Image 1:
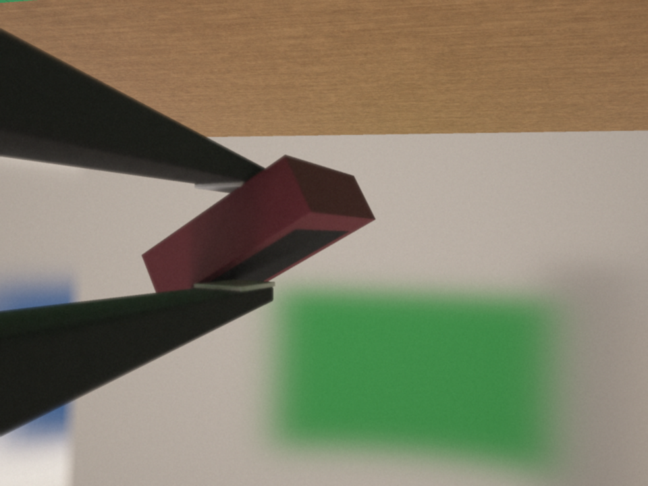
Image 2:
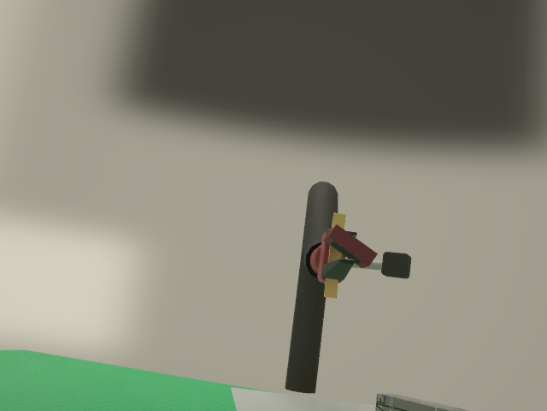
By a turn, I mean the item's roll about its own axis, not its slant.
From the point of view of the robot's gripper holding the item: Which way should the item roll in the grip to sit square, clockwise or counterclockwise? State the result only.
Clockwise

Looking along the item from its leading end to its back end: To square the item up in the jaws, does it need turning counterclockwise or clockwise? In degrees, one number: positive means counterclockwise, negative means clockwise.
28.5

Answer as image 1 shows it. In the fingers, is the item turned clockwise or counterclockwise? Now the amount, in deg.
Counterclockwise, 28.5 degrees

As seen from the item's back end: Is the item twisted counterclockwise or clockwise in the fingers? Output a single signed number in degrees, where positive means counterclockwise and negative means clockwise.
28.5

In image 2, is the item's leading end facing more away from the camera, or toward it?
Toward
